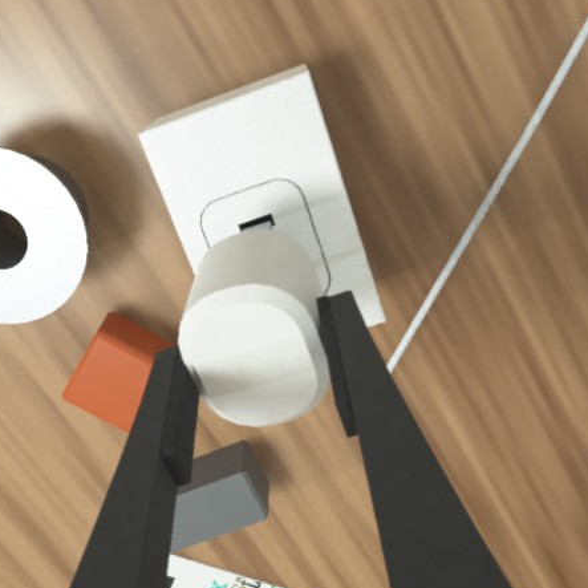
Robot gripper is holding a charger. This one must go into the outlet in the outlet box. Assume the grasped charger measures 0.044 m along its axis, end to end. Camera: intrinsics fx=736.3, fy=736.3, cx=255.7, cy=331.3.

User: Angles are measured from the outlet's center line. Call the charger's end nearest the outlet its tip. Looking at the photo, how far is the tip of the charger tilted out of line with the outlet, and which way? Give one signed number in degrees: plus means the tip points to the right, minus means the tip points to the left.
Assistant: 2°
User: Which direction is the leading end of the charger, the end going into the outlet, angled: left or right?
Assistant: right
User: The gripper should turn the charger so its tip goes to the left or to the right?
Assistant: So the tip goes to the left.
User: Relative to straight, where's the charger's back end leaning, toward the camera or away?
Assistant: It's leaning away from the camera.
